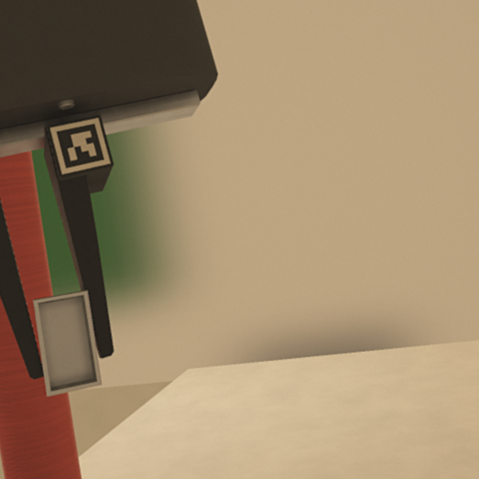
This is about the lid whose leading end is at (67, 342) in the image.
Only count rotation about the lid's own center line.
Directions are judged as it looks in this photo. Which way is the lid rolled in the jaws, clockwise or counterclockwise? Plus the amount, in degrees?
Clockwise, 6°
